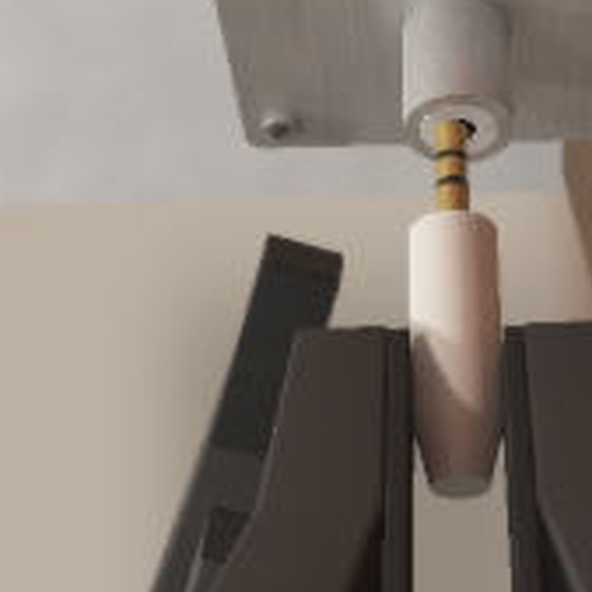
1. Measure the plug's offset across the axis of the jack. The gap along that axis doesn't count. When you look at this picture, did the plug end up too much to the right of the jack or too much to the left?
left
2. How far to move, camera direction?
2 mm away from the camera.
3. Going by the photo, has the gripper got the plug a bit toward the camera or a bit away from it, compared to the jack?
A bit toward the camera, 2 mm.
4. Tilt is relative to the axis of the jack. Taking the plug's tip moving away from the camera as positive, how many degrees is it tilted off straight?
-3°
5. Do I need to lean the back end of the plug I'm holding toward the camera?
Yes.
